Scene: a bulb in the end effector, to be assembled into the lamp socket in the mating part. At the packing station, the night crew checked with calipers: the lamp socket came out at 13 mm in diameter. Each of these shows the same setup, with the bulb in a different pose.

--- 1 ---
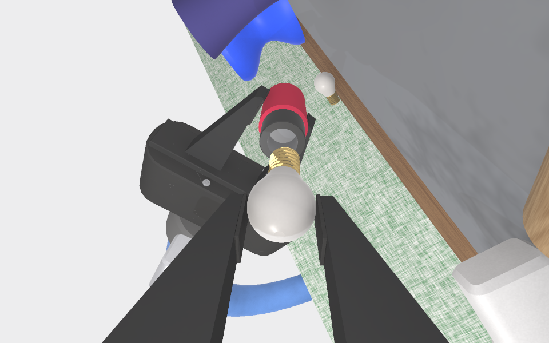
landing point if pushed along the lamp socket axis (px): (285, 144)
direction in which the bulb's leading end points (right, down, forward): [0.07, -0.65, 0.76]

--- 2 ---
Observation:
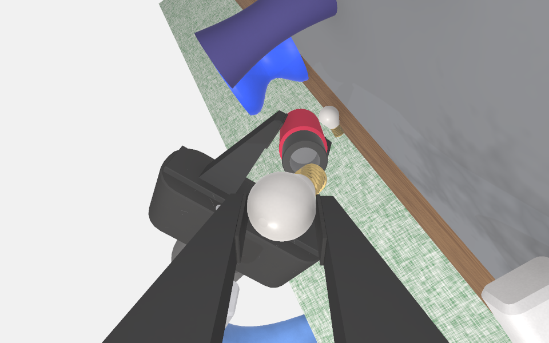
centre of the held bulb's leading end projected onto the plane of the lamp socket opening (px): (311, 163)
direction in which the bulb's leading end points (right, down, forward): [0.51, -0.35, 0.79]

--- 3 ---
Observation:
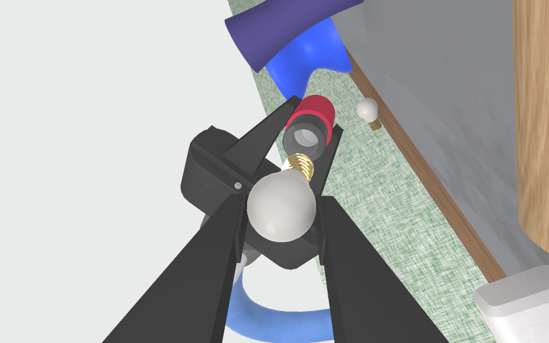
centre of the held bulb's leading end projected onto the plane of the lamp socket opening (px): (306, 147)
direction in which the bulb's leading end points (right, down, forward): [0.30, -0.53, 0.79]

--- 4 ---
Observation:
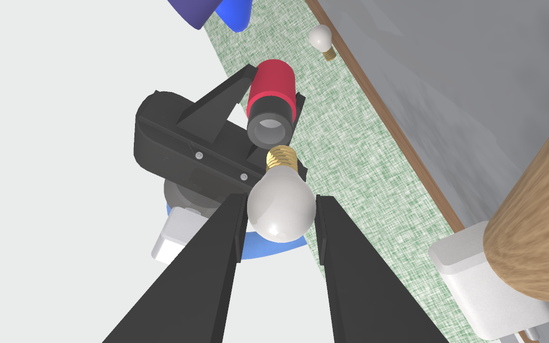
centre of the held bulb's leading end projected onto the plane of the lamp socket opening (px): (282, 133)
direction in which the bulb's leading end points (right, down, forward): [0.03, -0.68, 0.73]

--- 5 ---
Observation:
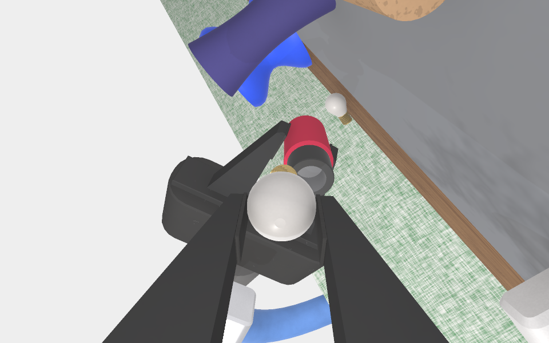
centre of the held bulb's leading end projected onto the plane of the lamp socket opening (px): (283, 173)
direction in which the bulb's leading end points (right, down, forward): [0.05, -0.34, 0.94]
